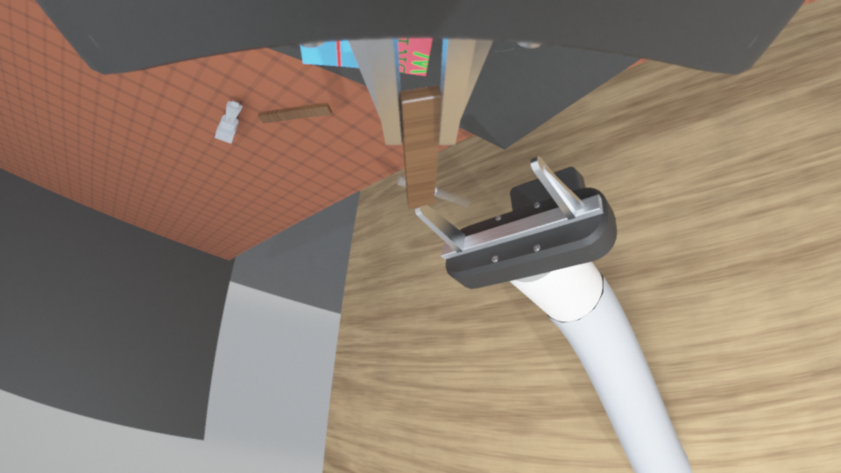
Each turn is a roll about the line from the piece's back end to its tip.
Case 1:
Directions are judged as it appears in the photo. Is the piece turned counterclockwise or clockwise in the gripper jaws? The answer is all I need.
counterclockwise
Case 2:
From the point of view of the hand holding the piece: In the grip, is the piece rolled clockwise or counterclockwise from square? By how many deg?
counterclockwise, 12.3°
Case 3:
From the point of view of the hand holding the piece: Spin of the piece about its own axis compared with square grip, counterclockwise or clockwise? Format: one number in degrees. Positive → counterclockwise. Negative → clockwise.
12.3
